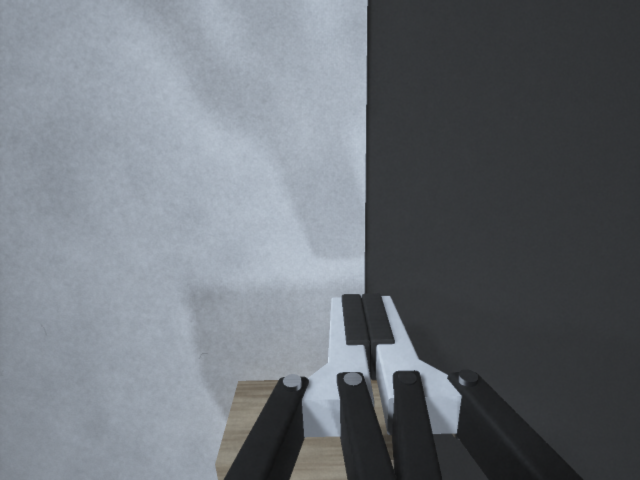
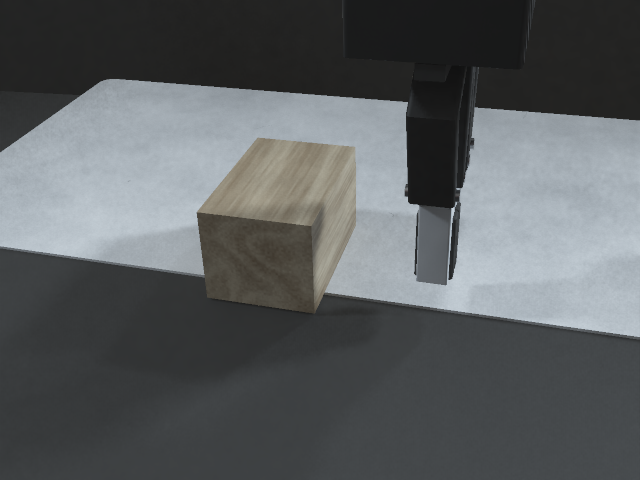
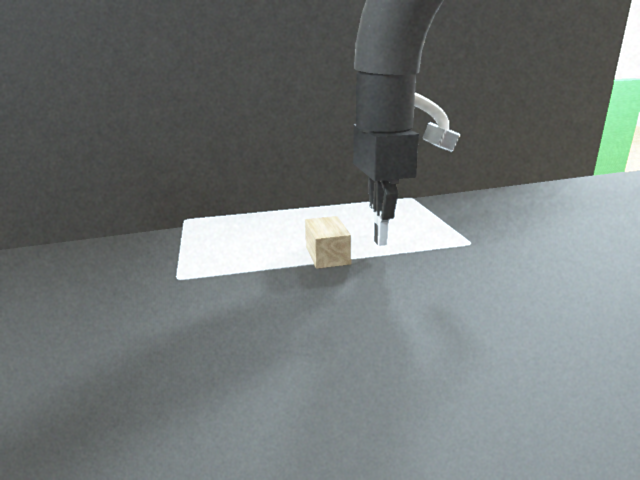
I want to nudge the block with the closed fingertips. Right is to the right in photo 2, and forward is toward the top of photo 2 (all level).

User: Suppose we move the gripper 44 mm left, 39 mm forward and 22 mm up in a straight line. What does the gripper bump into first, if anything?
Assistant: The block
